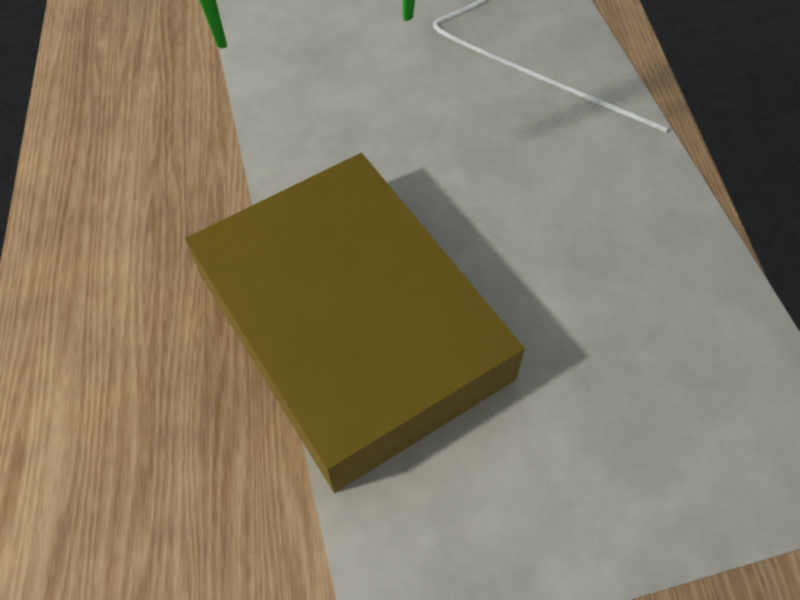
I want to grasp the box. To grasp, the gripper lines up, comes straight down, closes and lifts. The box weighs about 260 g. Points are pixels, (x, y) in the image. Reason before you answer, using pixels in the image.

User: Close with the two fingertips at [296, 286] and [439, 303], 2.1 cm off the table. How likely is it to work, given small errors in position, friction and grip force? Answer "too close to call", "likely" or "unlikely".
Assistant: Way in: a finger hits the box at [447, 287].
Answer: unlikely
